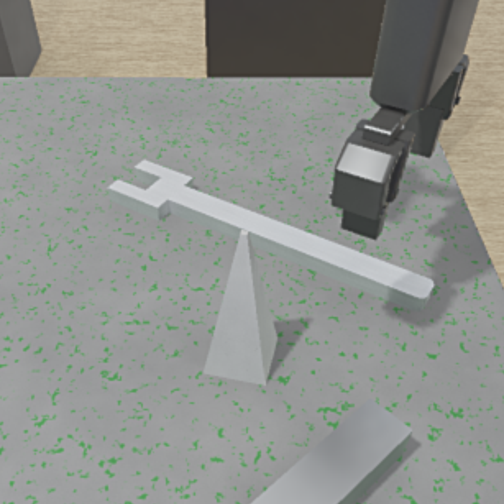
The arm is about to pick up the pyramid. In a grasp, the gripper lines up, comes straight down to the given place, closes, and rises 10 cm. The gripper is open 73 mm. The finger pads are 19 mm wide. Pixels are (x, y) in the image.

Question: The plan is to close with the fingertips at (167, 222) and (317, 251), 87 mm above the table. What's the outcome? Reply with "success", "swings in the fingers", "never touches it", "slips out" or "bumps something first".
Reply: success
